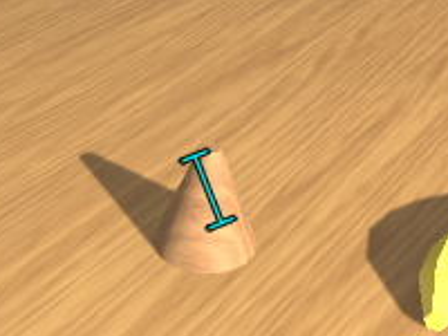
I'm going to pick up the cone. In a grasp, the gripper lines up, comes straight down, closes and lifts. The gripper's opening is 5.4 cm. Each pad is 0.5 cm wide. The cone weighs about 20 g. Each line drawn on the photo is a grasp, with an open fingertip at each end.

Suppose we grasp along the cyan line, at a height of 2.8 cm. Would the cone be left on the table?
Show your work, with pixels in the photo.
Open fingertips: (194, 156) and (221, 223)
Way in: clear.
The fingers overlap it by 2.0 cm from their tips.
Width at the pads: 2.4 cm
Once gripped, the pads press on it about 20° from head-on.
Weight: about 20 g
Center of mass: (206, 214), 0.0 cm horizontally from the middle of where it's gripped
The pads can hold that.
Answer: No.
